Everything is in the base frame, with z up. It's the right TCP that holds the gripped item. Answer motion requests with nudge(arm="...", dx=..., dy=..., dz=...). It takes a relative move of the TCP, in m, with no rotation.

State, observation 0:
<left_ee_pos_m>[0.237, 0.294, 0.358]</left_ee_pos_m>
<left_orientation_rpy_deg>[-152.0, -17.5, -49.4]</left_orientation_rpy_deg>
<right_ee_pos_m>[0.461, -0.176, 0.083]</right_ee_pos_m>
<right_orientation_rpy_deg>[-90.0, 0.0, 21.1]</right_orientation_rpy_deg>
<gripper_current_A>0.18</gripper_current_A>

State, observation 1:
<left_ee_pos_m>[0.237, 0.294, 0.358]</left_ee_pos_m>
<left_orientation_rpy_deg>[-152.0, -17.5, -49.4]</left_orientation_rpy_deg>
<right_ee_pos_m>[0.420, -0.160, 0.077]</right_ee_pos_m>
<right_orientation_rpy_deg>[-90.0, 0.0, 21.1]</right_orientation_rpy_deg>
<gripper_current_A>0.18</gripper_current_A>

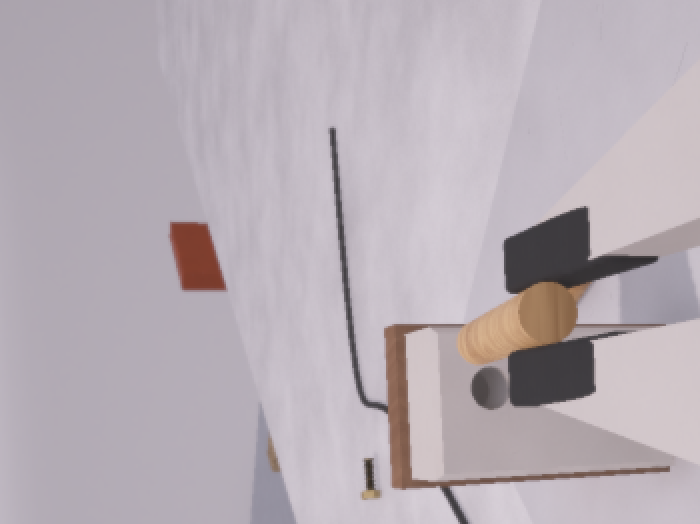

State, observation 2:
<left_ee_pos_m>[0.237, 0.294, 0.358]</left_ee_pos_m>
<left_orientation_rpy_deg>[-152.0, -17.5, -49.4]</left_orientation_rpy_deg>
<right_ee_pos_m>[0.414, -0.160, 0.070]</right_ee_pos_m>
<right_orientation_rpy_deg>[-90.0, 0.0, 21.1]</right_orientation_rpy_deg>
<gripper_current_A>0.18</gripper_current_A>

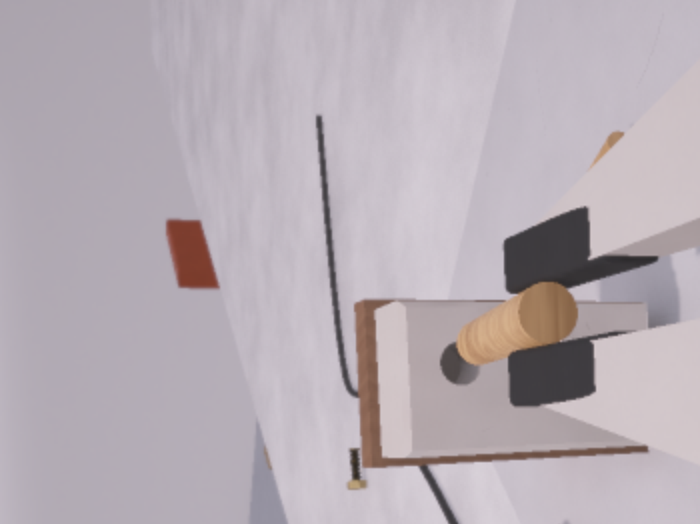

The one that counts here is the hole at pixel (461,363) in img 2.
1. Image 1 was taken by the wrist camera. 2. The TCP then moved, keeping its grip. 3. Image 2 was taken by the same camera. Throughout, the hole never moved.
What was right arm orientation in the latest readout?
[-90.0, 0.0, 21.1]
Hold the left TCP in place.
nudge(arm="left", dx=0.000, dy=0.000, dz=0.000)
